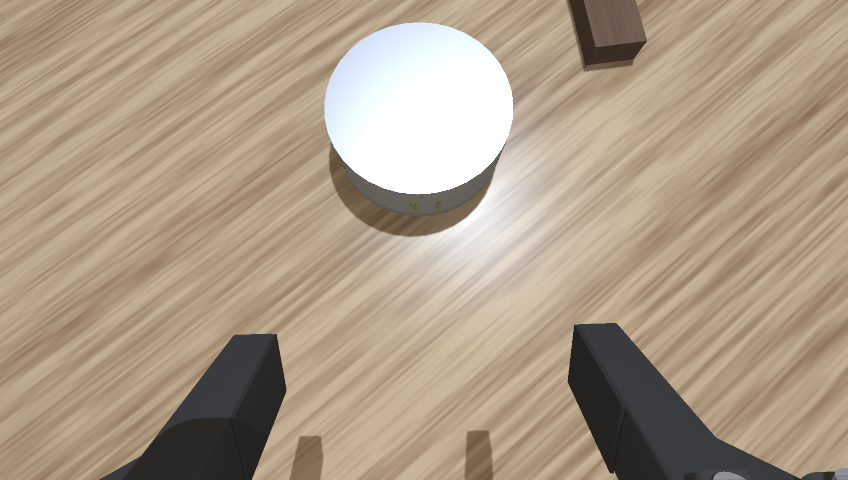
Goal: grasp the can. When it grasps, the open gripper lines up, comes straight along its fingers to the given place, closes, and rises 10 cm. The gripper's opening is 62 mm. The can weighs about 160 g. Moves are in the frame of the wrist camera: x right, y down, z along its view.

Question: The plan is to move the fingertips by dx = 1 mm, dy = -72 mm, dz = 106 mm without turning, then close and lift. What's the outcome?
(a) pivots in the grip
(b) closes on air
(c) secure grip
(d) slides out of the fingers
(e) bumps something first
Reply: e

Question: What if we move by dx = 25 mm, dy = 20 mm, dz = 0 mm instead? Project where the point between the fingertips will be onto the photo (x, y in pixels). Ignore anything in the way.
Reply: (543, 453)

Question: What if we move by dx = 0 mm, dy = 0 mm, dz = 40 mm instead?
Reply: (425, 323)

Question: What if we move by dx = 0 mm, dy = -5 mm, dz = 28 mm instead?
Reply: (425, 314)
